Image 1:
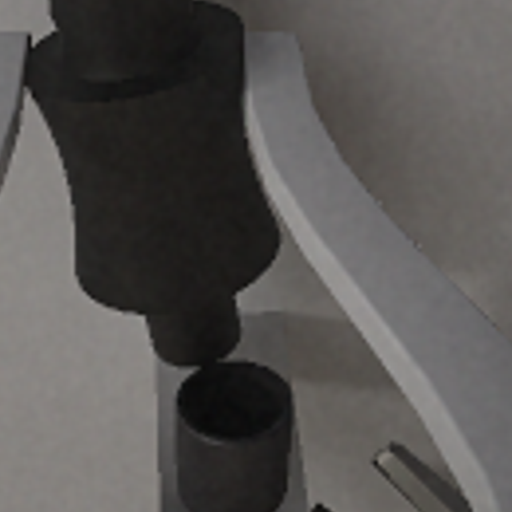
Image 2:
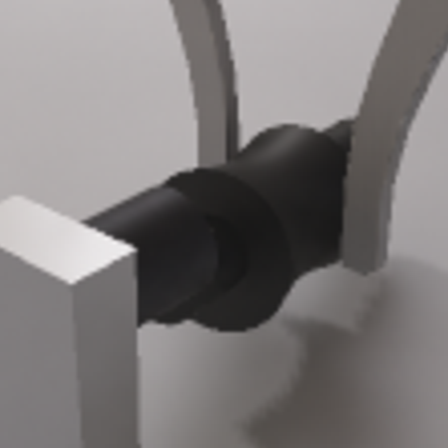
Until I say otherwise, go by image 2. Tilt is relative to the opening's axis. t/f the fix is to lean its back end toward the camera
true

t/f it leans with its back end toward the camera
false

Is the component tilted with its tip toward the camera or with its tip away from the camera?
It's tilted 11.3° with its tip toward the camera.

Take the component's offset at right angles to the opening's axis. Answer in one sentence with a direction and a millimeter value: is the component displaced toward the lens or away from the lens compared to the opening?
It is displaced 10.7 mm away from the lens.

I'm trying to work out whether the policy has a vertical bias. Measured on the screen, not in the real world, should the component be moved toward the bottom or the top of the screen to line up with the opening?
Top

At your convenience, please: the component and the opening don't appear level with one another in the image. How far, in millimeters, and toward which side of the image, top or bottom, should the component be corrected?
Toward the top, 5.1 mm

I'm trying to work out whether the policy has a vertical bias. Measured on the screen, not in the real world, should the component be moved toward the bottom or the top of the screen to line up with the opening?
Top
